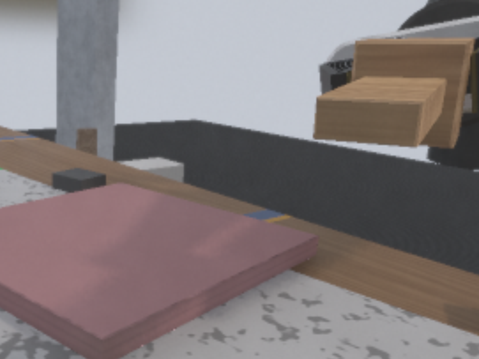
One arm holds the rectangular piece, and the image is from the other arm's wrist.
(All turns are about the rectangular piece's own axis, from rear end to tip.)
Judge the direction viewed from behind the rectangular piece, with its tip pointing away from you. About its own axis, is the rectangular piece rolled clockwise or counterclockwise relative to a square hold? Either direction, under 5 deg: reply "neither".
Counterclockwise
